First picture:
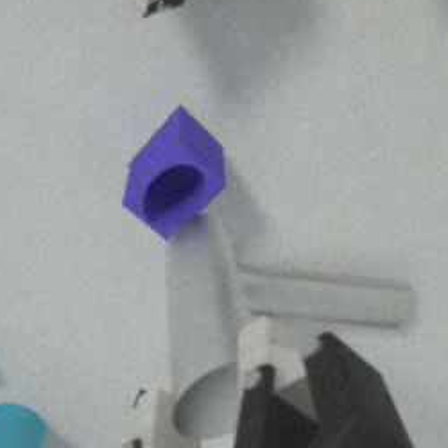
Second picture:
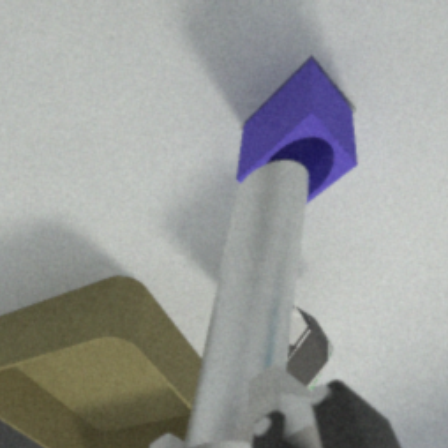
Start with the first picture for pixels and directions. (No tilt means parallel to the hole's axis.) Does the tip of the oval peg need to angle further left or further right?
Further right

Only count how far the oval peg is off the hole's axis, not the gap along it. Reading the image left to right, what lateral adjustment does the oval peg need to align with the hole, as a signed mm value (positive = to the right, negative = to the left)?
-10 mm

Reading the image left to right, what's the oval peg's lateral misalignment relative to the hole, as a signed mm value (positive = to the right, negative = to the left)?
+10 mm

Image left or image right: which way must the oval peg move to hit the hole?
Image left

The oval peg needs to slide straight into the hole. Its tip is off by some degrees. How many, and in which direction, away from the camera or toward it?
8 degrees, away from the camera.

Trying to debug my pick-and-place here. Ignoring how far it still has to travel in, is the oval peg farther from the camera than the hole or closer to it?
Farther
